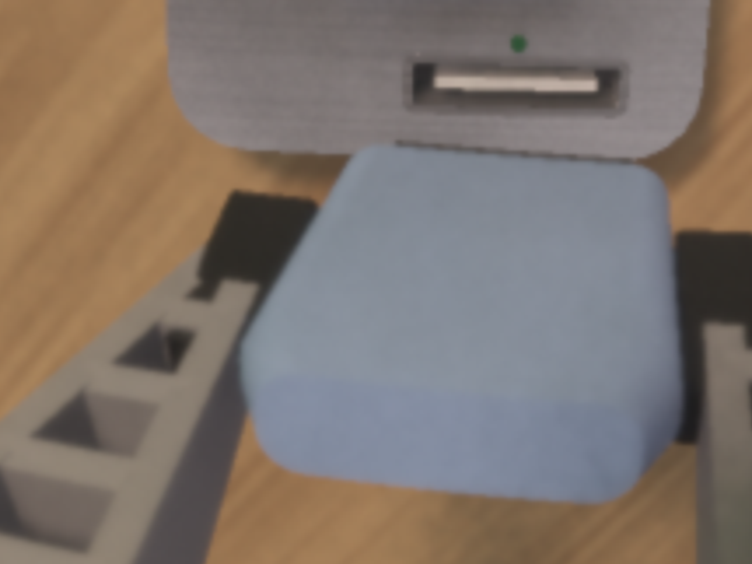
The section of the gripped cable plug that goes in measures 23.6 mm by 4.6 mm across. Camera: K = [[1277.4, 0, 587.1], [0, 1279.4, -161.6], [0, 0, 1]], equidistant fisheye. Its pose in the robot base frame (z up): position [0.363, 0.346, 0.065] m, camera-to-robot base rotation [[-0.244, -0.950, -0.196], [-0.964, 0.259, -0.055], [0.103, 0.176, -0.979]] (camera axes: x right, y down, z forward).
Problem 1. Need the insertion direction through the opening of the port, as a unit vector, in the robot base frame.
[0.00, 0.00, -1.00]
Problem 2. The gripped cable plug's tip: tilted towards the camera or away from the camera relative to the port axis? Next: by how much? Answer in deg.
4° away
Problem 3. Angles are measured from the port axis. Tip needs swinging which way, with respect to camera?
Toward the camera.
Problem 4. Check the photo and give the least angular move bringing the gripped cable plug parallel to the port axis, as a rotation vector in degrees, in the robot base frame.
[7, -5, 0]
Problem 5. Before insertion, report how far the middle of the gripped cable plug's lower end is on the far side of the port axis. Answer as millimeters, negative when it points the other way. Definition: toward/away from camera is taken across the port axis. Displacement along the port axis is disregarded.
-0.3
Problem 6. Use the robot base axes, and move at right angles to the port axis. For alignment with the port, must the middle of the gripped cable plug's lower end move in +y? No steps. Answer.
No
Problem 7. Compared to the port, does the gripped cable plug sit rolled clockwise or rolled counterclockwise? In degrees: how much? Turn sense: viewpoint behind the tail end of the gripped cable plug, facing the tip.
0°
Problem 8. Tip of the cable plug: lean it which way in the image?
Left
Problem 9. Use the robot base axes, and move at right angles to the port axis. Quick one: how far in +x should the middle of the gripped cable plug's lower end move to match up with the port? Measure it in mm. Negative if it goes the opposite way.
-0.5
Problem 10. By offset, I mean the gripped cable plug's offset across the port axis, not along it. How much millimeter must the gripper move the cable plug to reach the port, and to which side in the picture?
1.6 mm to the right
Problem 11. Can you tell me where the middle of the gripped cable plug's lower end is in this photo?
(512, 171)
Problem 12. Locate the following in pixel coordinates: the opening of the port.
(516, 86)
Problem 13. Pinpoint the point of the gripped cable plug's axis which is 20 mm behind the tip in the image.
(491, 256)
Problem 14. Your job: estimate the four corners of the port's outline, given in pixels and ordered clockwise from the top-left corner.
(413, 62), (620, 67), (617, 108), (412, 104)
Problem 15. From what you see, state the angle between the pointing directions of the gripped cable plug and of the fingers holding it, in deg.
15
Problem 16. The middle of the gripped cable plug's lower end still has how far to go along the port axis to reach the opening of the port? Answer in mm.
23.4 mm
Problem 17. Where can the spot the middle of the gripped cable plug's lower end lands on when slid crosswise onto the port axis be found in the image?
(528, 171)
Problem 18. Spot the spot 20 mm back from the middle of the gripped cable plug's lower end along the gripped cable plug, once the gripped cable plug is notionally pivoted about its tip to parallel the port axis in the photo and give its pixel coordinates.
(523, 269)
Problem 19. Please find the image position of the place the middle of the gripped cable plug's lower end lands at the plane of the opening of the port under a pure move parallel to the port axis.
(502, 86)
